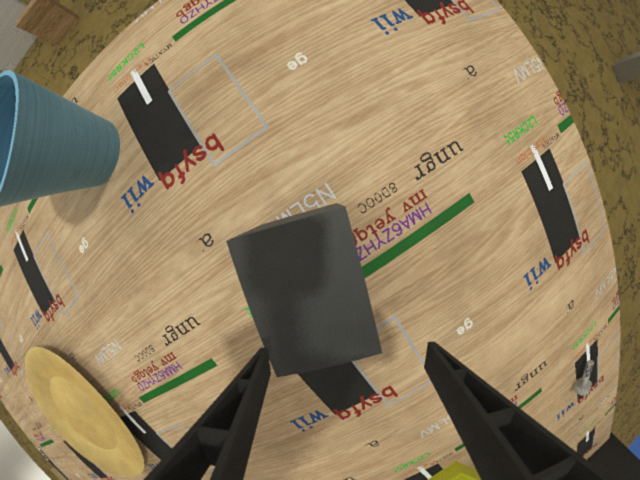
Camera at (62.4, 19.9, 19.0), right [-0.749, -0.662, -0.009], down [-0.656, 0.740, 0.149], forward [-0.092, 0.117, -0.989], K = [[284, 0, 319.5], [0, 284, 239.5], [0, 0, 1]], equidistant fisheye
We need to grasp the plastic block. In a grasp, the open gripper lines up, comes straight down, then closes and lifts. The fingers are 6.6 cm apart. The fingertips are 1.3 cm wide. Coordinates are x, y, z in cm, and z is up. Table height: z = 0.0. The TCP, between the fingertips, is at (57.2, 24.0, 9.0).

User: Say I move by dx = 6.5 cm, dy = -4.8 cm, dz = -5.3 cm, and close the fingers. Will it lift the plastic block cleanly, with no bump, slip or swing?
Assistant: No
